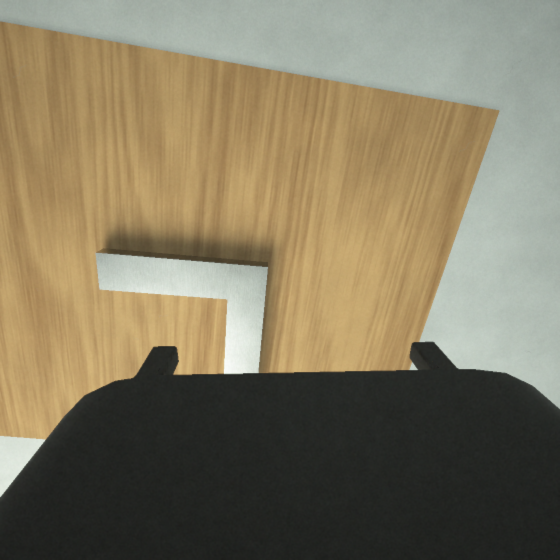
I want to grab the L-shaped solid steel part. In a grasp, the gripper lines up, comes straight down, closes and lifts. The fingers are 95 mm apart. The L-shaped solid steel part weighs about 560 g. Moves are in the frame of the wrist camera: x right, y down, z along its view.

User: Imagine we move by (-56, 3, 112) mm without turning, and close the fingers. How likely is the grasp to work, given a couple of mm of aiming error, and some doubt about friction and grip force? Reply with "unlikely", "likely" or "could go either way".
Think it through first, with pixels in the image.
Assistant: Open fingertips: (151, 323) and (277, 321)
Their height above the table: 7 mm
Way in: clear.
The fingers overlap it by 5 mm from their tips.
Width at the pads: 27 mm
Once gripped, the pads press on it head-on.
Weight: about 560 g
Center of mass: (215, 321), 21 mm horizontally from the middle of where it's gripped
The pads can hold that.
Answer: likely

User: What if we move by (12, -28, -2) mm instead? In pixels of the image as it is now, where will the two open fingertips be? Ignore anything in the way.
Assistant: (205, 284) and (441, 281)

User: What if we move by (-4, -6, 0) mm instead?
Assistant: (167, 340) and (399, 336)
